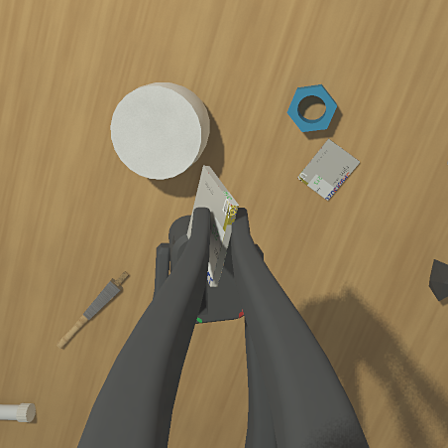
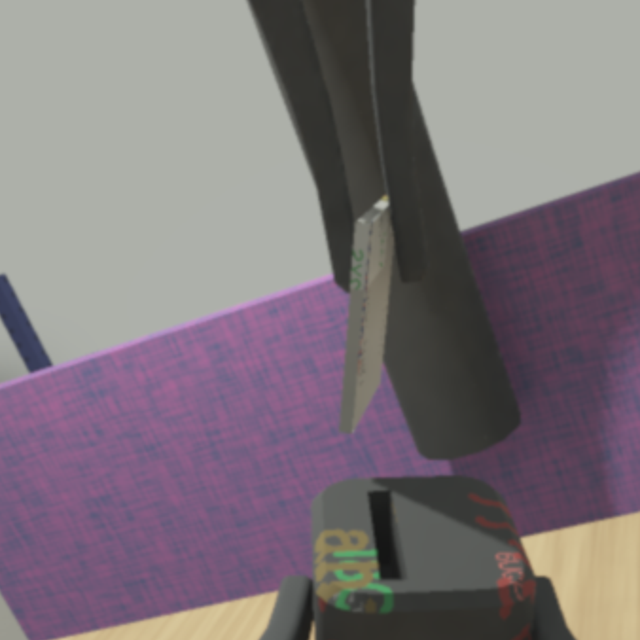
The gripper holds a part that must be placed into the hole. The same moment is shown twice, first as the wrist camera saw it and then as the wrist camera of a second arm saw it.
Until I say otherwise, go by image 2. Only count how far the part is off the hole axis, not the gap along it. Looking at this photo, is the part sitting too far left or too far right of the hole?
It's sitting too far left.
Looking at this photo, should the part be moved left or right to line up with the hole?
It should be moved right.
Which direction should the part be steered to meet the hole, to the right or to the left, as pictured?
It should be steered to the right.
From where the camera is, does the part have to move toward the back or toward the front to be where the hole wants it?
front
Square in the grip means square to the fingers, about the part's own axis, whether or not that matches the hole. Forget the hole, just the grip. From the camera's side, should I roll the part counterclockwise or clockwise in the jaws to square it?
counterclockwise
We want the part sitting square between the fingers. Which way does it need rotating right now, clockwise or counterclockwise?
It needs rotating counterclockwise, by 14°.
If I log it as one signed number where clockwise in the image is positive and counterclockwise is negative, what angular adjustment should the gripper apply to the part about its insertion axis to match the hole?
-14°
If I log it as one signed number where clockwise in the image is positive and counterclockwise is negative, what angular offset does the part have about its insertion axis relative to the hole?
14°
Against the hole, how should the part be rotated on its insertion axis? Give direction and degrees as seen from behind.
Anticlockwise 14°
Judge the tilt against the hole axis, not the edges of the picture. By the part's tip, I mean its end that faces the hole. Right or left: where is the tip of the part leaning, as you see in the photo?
left
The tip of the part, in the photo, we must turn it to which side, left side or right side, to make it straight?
right
